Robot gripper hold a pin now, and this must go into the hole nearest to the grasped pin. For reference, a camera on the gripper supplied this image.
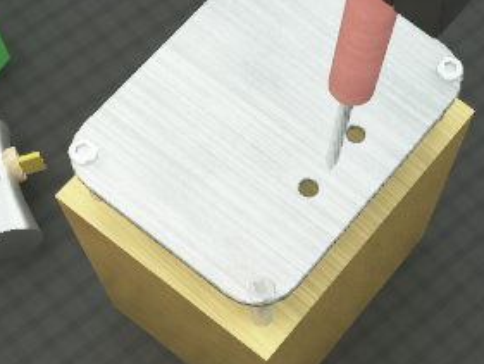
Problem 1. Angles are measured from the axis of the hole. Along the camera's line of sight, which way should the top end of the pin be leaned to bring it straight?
Toward the camera
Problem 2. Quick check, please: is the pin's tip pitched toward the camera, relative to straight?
Yes
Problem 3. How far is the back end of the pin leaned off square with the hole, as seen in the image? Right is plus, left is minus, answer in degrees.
4°
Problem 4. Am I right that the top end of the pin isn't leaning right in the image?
No
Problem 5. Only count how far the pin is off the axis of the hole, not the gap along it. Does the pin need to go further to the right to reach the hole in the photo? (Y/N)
N
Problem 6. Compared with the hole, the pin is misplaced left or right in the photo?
Right
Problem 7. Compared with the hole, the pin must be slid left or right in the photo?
Left
